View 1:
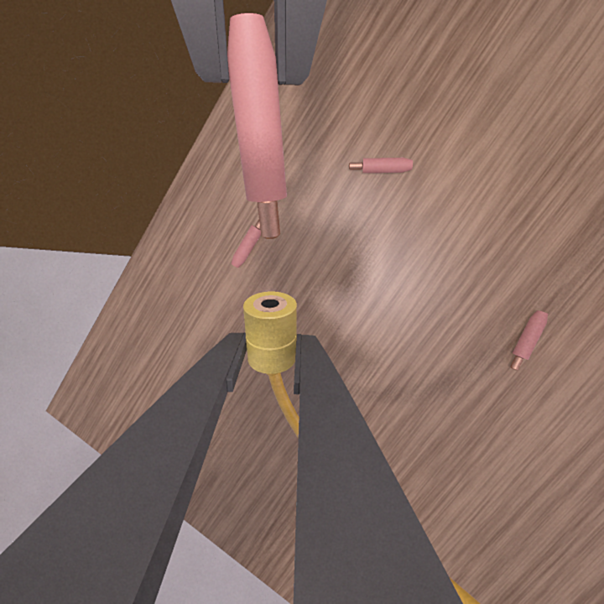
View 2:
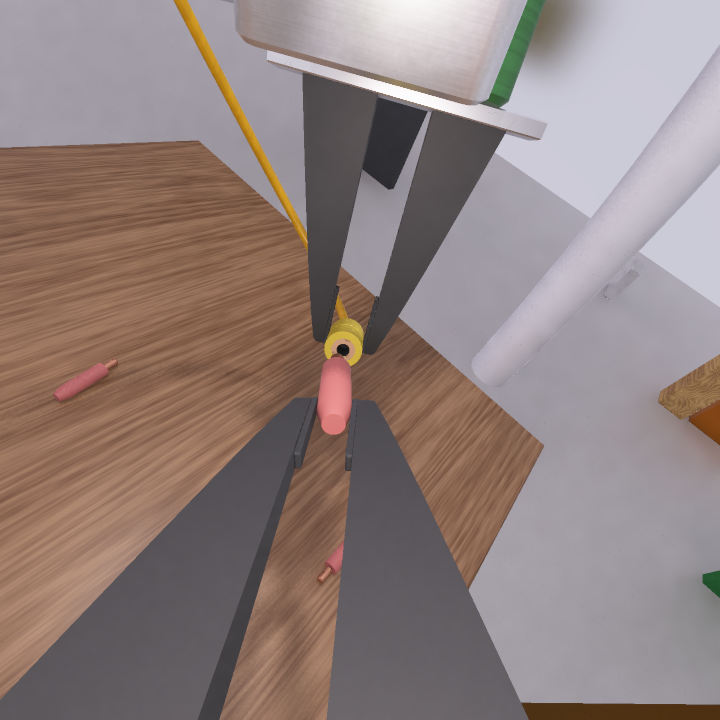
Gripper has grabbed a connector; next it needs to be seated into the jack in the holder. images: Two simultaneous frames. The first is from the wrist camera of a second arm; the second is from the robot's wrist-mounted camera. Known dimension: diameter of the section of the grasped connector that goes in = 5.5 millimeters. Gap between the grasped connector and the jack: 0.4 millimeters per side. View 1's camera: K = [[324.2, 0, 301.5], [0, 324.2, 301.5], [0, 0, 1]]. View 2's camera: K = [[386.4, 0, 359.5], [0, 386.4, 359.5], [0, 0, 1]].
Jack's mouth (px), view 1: (270, 303)
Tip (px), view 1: (271, 237)
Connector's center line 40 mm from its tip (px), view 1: (252, 65)
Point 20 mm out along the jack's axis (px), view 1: (268, 247)
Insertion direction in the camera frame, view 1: [-0.02, 0.87, 0.50]
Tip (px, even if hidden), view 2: (337, 358)
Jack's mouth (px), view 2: (343, 350)
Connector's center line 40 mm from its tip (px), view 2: (334, 409)
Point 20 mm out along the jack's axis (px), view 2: (339, 366)
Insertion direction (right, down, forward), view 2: [0.04, -0.37, 0.93]
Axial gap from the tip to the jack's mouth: 25 mm
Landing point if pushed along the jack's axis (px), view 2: (342, 339)
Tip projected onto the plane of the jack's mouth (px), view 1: (273, 311)
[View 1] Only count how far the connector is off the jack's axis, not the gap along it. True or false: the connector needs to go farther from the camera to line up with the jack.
True
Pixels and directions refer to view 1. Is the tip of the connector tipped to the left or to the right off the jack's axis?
Right
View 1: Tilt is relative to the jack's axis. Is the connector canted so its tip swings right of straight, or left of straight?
Right
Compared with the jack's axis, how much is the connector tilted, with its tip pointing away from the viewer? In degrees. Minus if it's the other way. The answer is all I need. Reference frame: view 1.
-1.4
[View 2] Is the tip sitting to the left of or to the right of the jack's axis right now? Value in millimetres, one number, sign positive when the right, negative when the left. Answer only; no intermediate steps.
-2
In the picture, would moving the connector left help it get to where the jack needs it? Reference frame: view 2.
No
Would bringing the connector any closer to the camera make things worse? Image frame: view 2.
Yes
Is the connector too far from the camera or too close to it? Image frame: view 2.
Too close to the camera, by 5 mm.
